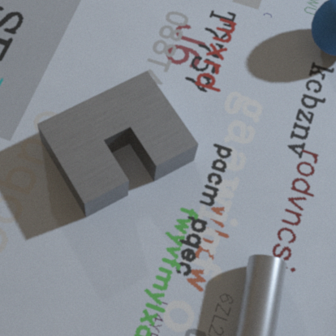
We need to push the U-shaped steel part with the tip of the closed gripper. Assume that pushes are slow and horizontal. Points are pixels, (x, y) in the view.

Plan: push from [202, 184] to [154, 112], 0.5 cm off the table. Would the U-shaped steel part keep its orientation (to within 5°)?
No.
